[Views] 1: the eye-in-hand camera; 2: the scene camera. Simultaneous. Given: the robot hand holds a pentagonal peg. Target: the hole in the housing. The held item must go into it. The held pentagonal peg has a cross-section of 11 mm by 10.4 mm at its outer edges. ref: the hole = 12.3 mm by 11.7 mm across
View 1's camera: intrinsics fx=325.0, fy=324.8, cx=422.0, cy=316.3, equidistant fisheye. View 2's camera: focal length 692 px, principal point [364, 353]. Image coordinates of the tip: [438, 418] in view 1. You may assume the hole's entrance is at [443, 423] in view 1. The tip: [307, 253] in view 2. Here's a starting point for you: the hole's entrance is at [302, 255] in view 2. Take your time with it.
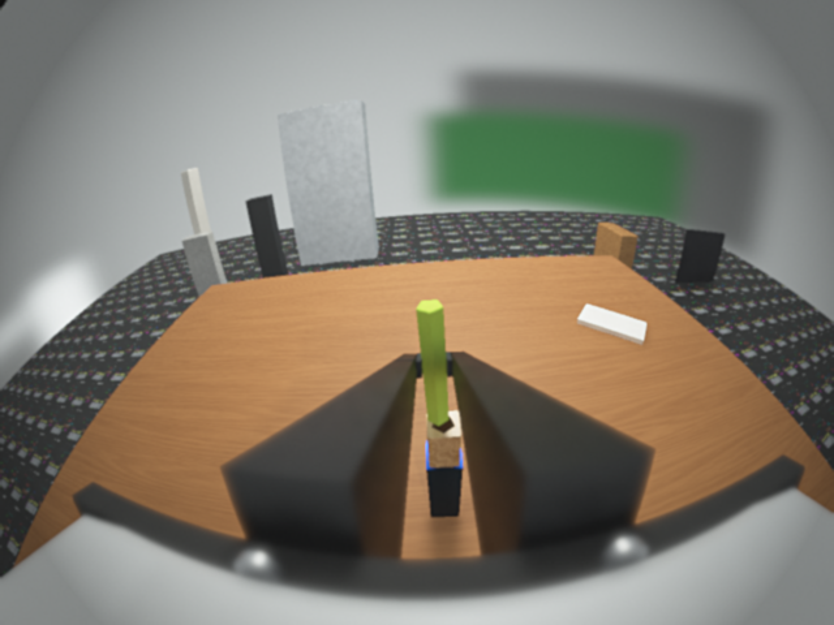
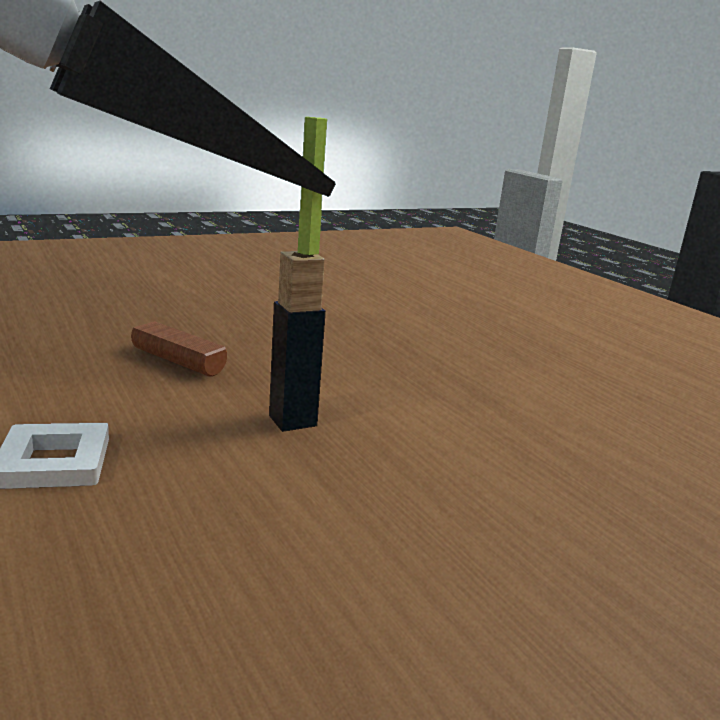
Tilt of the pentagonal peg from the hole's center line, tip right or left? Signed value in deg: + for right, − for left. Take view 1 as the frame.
2

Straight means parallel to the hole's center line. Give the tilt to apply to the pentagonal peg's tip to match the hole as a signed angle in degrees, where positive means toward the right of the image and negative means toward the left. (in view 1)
-2°

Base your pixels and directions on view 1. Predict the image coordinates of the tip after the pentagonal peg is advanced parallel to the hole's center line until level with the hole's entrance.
[438, 418]

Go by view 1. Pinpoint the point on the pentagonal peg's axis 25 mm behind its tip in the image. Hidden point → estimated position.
[435, 382]

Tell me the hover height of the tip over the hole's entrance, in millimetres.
0.3

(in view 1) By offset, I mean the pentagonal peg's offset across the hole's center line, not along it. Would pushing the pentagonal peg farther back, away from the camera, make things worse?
Yes

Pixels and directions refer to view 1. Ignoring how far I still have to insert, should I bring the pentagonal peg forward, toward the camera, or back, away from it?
I should bring it forward.

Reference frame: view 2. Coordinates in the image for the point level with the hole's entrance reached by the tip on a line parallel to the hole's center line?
[307, 253]

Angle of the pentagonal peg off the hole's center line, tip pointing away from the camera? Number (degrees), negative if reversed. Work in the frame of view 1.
0

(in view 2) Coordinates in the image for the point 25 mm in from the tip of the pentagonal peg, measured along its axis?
[310, 203]

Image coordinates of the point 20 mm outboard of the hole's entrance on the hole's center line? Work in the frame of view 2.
[304, 215]

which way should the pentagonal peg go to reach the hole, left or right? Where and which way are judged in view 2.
left
